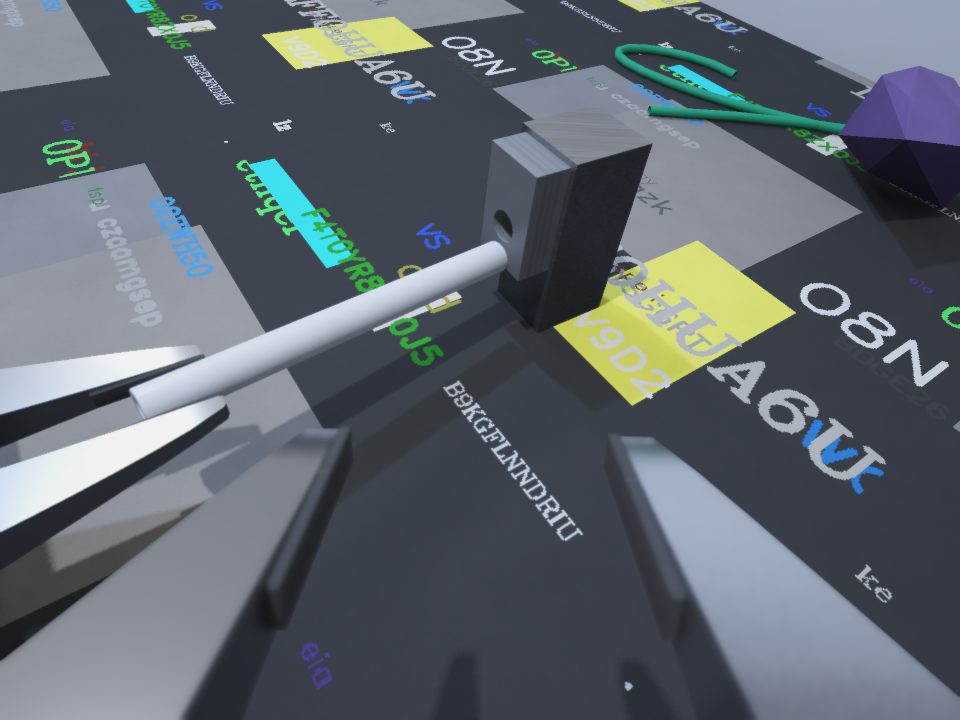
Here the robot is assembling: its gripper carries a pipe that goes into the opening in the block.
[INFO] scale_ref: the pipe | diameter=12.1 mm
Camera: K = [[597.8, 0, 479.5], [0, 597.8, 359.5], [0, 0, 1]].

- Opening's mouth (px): (503, 226)
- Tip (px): (496, 256)
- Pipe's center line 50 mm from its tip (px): (392, 300)
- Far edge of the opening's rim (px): (495, 229)
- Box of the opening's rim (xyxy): [493, 209, 512, 242]
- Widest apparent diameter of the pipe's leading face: 31 px
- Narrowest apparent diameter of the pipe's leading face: 20 px
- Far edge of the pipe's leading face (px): (487, 259)
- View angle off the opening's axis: 59°
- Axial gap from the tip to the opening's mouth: 1 mm
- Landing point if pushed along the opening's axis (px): (499, 255)
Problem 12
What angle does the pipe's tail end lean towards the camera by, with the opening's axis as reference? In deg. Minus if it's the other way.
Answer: 10
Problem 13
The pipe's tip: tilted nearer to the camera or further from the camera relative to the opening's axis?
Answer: Further
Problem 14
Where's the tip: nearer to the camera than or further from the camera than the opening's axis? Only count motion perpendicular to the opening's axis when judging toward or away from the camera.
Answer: Further
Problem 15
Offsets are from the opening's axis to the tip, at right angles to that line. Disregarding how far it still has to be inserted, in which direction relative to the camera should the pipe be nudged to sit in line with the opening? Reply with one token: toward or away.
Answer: toward
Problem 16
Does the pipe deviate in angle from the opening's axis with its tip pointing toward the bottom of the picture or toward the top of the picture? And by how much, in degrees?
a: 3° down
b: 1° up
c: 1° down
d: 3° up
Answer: d
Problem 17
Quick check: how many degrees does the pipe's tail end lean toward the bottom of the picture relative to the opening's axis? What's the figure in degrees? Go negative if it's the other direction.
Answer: 3
